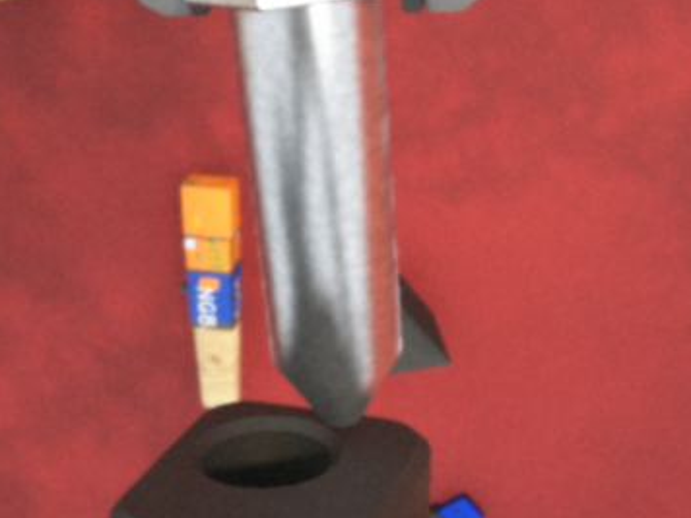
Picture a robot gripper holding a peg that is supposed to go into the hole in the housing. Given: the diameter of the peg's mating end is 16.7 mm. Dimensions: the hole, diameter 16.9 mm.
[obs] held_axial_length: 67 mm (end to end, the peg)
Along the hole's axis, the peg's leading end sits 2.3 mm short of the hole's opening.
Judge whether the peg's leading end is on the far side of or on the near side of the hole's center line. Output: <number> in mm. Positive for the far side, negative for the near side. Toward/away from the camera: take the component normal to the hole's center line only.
+4.3
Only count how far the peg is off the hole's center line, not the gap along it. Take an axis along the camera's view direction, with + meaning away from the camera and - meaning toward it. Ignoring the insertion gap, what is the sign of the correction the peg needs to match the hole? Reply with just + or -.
-
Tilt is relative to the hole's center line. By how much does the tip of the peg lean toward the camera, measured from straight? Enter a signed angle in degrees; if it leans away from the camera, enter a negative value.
-4.3°
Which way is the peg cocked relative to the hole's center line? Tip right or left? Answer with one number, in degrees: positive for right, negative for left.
+4.1
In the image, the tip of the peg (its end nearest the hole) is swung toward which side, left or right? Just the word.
right
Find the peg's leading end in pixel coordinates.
[342, 417]
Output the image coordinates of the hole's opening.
[266, 449]
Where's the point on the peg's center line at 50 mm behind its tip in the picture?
[306, 22]
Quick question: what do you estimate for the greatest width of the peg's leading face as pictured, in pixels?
38 px
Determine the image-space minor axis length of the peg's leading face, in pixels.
19 px
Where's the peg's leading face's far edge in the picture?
[341, 407]
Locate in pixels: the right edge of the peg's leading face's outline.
[361, 415]
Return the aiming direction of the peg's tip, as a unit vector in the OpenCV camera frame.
[0.11, 0.86, 0.50]
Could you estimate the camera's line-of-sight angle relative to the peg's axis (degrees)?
59.1°
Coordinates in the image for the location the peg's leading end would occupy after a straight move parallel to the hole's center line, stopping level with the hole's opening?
[342, 432]
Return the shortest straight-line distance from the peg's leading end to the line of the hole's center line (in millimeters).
10.9 mm
